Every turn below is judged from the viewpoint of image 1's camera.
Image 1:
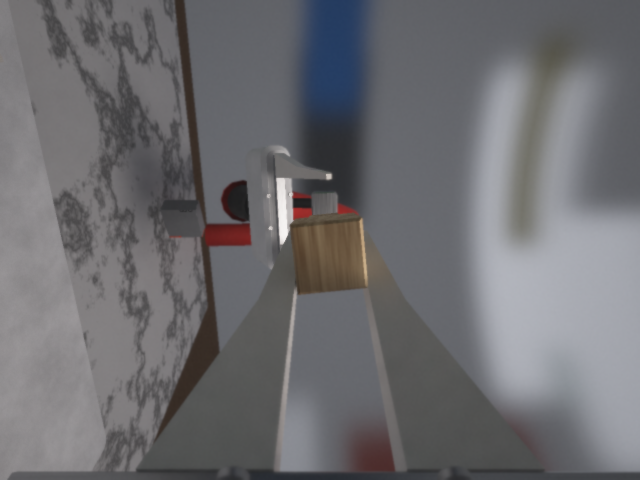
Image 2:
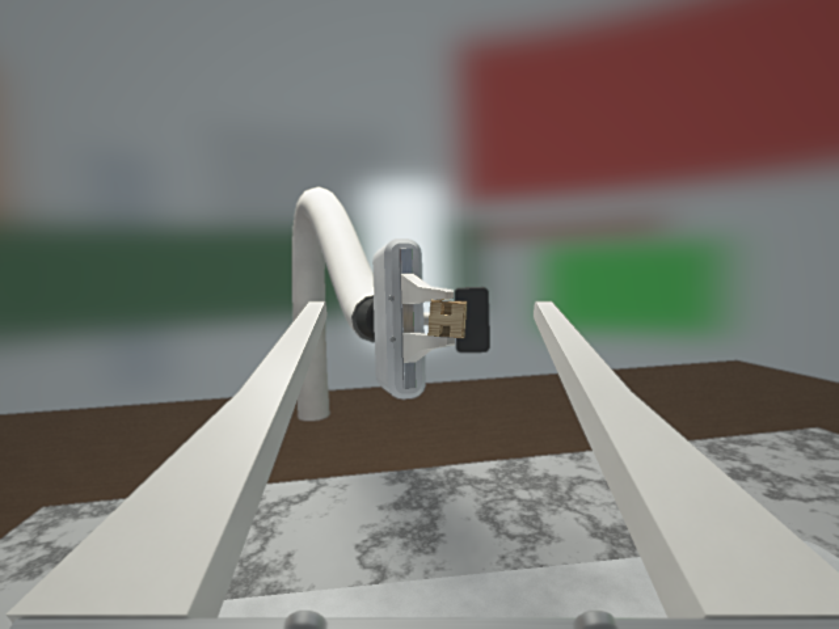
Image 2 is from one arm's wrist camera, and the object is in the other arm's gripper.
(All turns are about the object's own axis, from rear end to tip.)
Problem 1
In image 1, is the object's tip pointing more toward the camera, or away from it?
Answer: away
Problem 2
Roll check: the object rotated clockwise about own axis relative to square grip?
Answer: no
